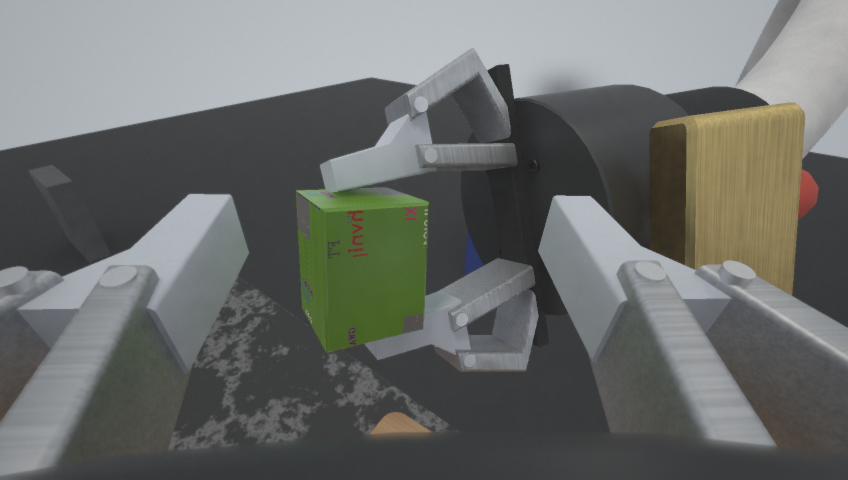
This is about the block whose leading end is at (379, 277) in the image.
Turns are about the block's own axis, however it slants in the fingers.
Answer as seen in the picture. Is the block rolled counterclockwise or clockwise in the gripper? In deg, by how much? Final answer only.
clockwise, 10°
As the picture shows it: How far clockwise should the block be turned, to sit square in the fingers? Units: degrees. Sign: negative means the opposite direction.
-10
